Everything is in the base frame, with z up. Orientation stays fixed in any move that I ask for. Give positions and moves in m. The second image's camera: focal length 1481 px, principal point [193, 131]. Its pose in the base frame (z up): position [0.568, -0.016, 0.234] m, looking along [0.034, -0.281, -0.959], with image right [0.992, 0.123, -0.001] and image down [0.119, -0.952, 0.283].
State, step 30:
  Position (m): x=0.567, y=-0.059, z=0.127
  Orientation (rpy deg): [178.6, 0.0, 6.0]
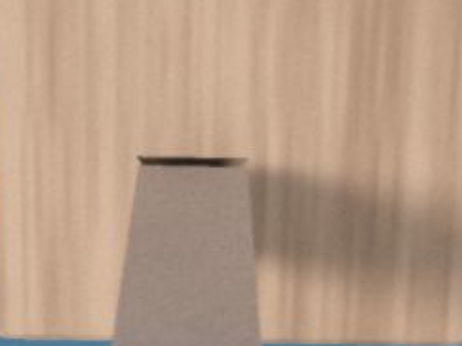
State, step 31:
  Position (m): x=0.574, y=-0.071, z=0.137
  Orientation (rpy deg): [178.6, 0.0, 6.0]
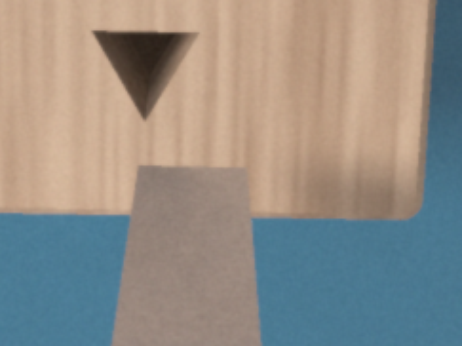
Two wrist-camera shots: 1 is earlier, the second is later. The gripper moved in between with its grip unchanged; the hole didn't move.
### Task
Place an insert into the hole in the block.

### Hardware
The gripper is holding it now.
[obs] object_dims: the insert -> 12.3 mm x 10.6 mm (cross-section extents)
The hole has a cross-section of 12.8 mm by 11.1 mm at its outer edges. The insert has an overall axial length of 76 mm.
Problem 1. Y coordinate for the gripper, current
-0.071 m
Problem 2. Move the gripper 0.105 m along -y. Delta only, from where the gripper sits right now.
x=0.000, y=-0.105, z=0.000
